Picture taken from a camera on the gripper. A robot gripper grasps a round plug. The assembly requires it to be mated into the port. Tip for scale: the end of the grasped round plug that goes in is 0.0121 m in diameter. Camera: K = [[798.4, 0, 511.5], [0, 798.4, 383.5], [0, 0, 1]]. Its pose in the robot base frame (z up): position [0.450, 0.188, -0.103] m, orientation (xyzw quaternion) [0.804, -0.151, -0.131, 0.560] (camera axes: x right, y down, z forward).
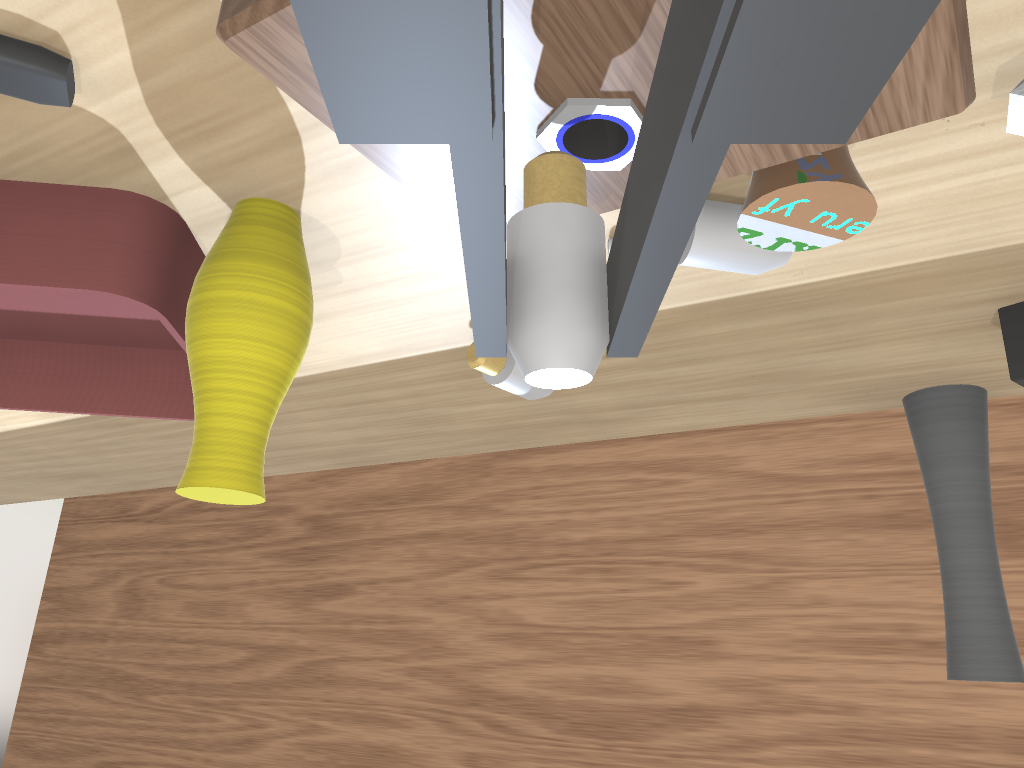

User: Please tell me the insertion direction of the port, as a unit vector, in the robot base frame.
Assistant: [0.00, 0.00, -1.00]
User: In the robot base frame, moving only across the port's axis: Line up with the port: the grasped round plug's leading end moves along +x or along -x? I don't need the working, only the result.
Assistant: +x
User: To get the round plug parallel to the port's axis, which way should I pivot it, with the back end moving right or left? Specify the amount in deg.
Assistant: left, 2 degrees
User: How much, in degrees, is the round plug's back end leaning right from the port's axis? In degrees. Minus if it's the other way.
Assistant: 2
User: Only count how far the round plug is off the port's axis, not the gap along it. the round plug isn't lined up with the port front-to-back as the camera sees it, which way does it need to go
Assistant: back, away from the camera
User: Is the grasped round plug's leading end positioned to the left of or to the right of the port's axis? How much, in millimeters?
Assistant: left, 8 mm
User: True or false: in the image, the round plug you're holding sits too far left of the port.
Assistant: True
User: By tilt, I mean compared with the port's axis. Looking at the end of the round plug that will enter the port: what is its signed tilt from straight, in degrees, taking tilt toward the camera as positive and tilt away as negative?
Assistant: 2°
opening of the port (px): (595, 139)
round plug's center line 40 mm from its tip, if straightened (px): (549, 355)
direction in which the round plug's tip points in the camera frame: [0.00, -0.95, 0.31]
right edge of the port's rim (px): (628, 139)
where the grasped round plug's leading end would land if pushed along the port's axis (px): (555, 136)
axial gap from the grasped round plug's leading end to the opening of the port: 6 mm
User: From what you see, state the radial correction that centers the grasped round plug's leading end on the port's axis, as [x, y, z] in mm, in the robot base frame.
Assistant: [7.1, -3.6, 0.0]
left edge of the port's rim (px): (562, 140)
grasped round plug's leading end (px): (554, 163)
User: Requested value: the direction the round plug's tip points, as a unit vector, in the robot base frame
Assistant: [-0.03, 0.04, -1.00]
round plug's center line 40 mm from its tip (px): (558, 358)
